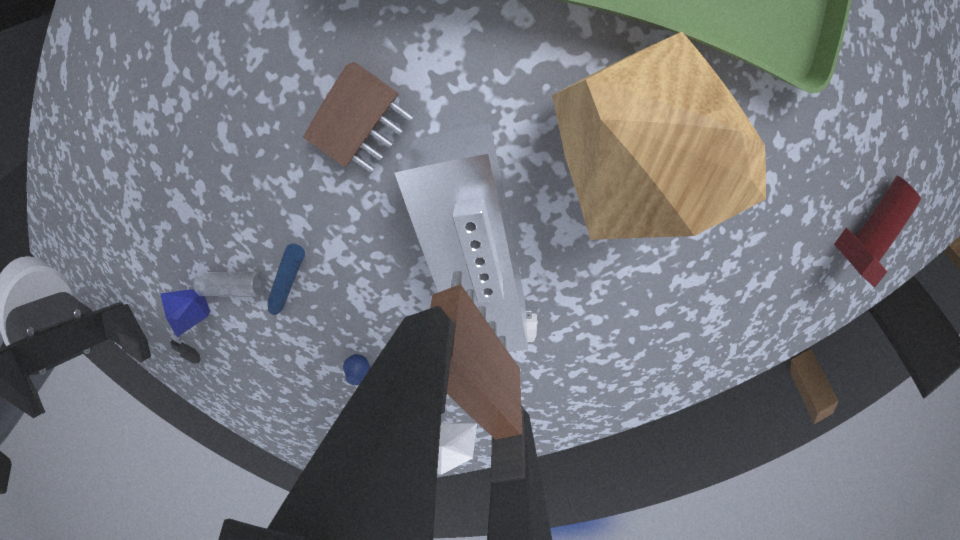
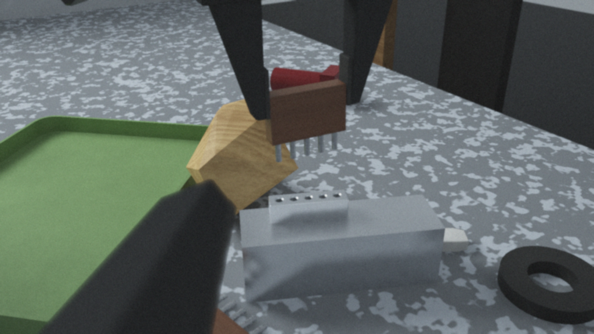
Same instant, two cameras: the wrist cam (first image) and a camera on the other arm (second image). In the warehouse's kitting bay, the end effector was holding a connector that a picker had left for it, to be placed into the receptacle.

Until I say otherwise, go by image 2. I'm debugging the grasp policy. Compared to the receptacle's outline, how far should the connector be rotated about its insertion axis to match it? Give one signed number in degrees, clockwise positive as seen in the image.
15°
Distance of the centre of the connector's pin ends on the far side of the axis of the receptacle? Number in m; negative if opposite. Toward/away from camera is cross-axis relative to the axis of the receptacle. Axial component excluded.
0.002
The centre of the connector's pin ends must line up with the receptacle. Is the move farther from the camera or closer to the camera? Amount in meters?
0.002 m closer
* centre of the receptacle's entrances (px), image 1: (479, 262)
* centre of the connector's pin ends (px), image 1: (481, 309)
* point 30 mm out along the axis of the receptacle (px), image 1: (476, 319)
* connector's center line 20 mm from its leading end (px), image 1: (479, 356)
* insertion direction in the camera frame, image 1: [0.04, -0.63, 0.77]
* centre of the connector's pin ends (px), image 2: (307, 154)
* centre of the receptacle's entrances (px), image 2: (308, 197)
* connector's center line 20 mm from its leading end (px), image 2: (306, 119)
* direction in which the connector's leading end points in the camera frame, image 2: [0.04, 0.88, 0.47]
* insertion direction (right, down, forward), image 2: [0.01, 0.88, 0.48]
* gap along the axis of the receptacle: 0.026 m
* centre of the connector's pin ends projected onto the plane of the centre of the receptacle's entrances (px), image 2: (307, 195)
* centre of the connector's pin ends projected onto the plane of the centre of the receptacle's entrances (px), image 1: (484, 261)
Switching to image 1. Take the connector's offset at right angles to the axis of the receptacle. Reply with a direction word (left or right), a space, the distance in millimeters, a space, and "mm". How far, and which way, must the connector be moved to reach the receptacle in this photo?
left 2 mm
